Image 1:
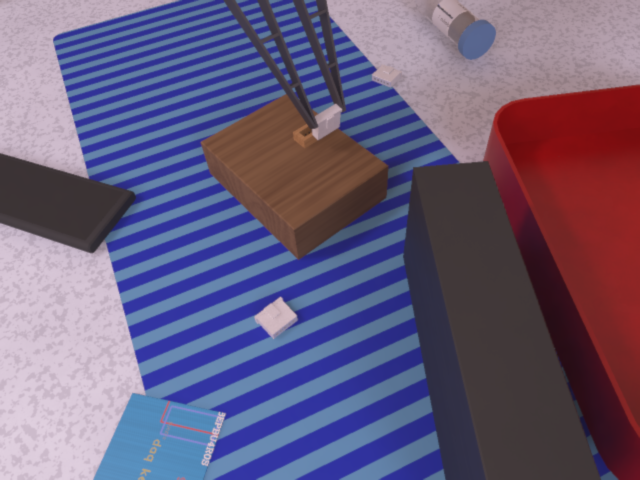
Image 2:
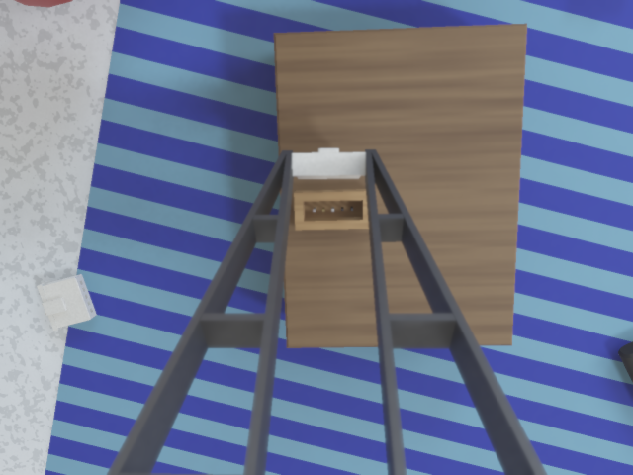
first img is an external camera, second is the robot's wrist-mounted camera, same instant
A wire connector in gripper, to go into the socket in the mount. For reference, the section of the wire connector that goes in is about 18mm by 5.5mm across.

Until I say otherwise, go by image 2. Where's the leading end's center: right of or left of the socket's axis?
Left
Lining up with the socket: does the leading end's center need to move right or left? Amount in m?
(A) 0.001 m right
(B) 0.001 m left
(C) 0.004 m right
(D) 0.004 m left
A
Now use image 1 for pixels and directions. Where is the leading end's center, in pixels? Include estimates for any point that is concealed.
(326, 131)
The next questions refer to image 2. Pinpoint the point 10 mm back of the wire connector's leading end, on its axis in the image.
(328, 166)
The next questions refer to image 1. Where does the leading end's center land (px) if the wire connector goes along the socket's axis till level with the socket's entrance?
(326, 136)
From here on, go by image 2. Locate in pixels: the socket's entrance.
(333, 210)
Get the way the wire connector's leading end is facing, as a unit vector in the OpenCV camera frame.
[0.02, -0.04, 1.00]
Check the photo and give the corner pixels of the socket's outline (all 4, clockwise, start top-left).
(302, 201), (362, 200), (363, 219), (303, 221)
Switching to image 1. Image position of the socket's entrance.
(312, 127)
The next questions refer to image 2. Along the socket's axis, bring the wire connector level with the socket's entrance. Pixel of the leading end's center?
(328, 168)
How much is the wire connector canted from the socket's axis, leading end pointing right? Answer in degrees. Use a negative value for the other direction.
-1
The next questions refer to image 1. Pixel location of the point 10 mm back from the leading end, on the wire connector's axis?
(326, 120)
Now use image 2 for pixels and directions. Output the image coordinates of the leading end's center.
(328, 169)
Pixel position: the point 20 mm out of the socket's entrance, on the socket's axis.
(332, 220)
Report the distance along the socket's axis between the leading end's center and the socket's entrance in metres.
0.005 m
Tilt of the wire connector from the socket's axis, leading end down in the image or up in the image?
Down
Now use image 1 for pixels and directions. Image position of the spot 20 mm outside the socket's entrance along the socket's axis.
(310, 103)
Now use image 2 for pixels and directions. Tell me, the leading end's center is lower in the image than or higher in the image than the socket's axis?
Higher
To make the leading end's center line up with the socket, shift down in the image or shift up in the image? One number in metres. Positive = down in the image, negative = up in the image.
0.013
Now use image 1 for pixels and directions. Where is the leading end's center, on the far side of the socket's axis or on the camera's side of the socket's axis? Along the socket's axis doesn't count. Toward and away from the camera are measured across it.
Camera's side
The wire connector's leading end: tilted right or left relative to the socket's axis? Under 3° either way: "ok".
Left
